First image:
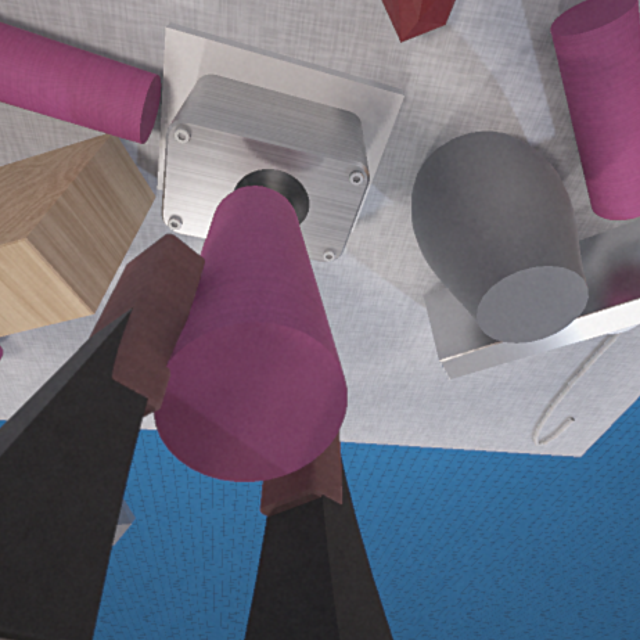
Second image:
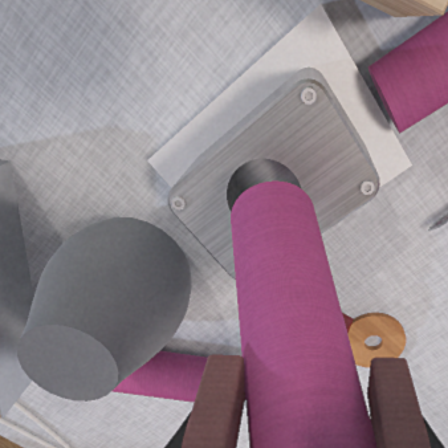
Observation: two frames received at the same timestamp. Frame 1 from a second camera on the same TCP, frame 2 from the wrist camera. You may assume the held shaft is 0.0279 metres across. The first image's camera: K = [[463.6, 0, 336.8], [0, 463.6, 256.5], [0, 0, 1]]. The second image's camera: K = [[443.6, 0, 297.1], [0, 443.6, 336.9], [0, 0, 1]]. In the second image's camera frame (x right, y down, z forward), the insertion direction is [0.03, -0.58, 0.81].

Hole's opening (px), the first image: [271, 203]
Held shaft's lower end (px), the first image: [255, 228]
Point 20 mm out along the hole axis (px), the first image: [265, 236]
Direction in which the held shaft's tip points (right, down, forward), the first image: [-0.16, -0.35, 0.92]
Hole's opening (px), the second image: [264, 198]
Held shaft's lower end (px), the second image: [273, 218]
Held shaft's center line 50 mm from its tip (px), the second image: [293, 338]
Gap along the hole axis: 2.05 cm
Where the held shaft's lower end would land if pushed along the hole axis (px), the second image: [277, 198]
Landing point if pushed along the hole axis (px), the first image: [262, 194]
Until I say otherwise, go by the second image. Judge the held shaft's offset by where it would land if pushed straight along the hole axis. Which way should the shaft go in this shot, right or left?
It should go left.
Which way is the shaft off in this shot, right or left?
It's off to the right.
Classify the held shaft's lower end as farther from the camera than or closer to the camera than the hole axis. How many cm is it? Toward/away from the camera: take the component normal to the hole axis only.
Closer, 0.13 cm
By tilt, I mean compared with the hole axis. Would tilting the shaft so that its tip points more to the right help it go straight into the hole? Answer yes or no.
yes
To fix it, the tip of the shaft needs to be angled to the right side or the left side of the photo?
It needs to be angled to the right side.
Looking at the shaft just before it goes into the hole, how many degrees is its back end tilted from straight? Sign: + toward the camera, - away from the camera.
-15°
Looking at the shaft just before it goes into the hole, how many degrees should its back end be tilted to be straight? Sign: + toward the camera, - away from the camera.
+15°
